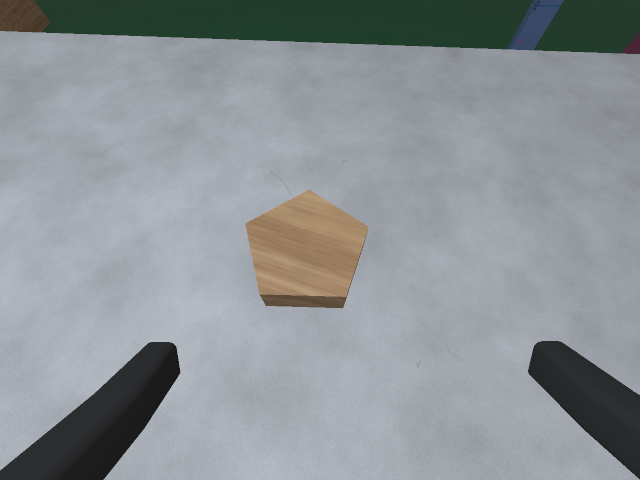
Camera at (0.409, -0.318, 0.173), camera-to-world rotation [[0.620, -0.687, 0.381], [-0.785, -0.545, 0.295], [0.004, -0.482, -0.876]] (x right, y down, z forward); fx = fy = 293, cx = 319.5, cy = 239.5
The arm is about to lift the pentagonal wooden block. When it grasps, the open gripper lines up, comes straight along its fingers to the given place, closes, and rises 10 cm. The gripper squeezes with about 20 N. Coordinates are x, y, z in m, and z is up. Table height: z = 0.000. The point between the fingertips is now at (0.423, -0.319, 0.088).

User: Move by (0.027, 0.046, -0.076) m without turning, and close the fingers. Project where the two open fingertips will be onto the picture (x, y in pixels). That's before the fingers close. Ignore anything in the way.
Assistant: (219, 284) and (385, 284)

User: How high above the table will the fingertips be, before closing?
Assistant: 0.012 m

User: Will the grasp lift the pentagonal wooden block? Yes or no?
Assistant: Yes

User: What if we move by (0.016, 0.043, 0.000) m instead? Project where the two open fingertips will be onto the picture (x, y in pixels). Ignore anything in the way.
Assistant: (132, 234) and (418, 234)

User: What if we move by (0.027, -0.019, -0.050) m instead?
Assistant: (304, 350) and (523, 350)

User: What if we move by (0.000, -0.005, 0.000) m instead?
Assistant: (191, 372) and (549, 371)

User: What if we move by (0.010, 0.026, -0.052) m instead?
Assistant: (206, 317) and (412, 316)

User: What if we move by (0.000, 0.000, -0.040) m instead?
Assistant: (221, 372) and (466, 371)

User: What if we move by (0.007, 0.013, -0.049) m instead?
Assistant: (218, 341) and (435, 340)

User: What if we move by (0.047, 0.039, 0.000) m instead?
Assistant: (213, 182) and (470, 182)
